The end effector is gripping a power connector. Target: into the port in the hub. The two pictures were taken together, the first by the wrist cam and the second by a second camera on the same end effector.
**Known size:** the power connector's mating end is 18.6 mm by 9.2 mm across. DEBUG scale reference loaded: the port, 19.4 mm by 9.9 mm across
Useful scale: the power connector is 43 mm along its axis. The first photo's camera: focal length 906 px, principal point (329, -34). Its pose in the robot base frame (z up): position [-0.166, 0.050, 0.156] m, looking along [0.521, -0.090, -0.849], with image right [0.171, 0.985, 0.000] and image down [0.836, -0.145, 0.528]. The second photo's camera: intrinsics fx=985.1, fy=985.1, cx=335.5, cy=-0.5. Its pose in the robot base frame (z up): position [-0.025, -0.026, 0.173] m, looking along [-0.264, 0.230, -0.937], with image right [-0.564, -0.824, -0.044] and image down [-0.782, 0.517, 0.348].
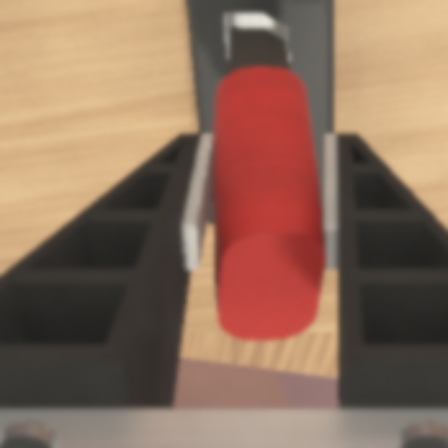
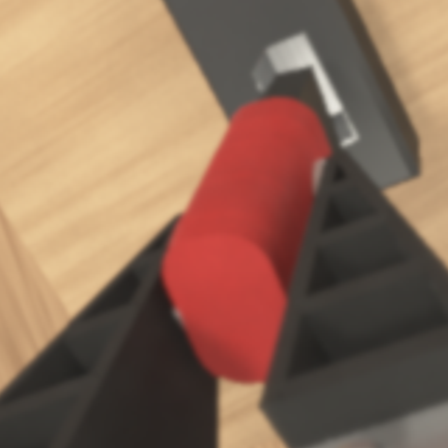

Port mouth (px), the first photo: (258, 60)
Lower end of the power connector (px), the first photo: (255, 71)
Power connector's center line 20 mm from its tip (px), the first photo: (261, 158)
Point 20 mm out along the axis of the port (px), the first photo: (249, 141)
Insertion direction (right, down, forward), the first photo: [0.00, -0.53, 0.85]
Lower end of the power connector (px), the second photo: (304, 124)
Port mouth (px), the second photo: (301, 98)
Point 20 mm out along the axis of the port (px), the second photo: (289, 162)
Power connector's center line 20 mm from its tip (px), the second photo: (276, 198)
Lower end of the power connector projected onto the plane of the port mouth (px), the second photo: (306, 107)
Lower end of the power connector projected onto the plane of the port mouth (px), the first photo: (257, 51)

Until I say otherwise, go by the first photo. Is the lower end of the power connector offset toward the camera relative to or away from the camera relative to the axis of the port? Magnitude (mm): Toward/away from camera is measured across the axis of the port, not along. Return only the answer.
Toward, 1.9 mm

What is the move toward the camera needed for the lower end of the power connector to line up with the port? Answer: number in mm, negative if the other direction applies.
-1.9

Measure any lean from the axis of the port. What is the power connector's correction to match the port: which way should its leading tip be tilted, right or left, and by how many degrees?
Right, 7 degrees

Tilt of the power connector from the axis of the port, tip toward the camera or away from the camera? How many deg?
0 degrees

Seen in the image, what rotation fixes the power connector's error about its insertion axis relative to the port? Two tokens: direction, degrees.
anticlockwise 6

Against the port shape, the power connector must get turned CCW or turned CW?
CCW
